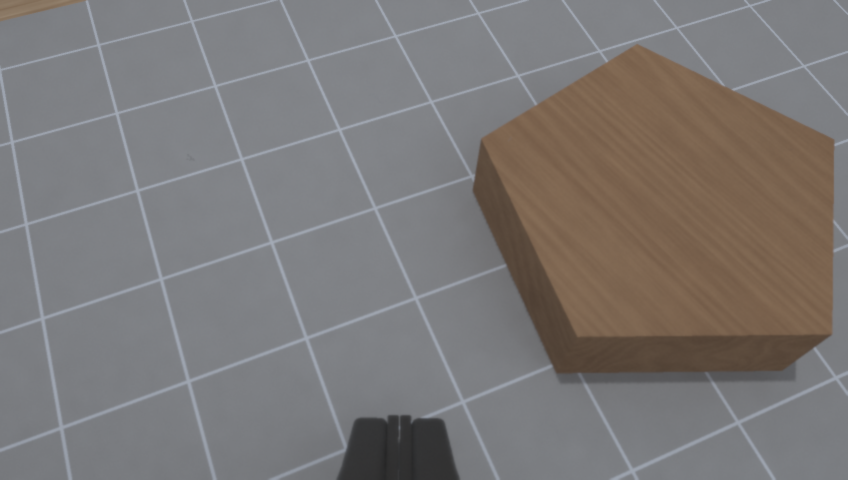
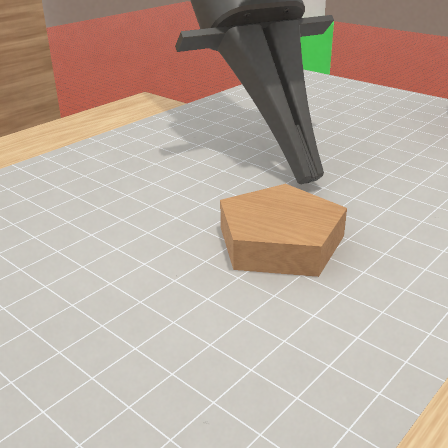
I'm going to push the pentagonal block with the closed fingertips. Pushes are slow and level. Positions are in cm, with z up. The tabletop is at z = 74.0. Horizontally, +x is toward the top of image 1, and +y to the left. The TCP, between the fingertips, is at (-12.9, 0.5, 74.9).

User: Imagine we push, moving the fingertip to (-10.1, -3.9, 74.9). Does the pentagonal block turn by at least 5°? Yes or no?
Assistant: Yes

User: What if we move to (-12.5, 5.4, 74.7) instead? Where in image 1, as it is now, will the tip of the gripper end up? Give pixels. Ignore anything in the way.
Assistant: (155, 419)

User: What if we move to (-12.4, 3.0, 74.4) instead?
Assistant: (278, 425)
